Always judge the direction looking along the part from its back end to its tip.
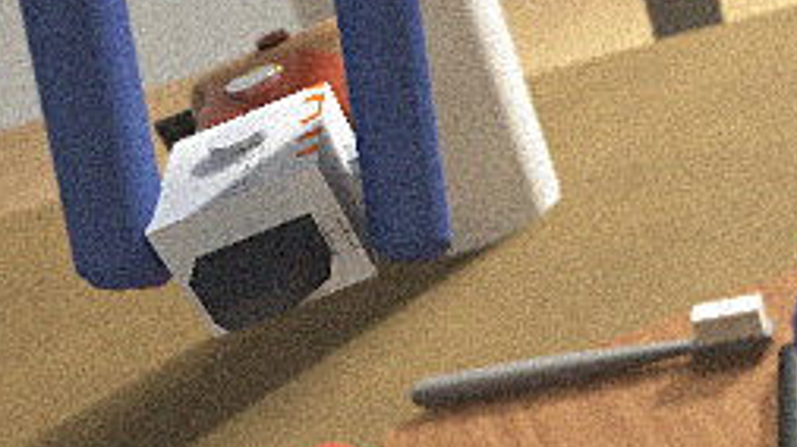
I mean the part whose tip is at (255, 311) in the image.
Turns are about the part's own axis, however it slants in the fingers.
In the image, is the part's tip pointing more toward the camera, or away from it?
Toward
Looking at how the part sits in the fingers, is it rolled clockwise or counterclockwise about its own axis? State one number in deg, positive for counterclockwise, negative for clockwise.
-17
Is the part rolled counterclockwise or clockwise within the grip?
Clockwise
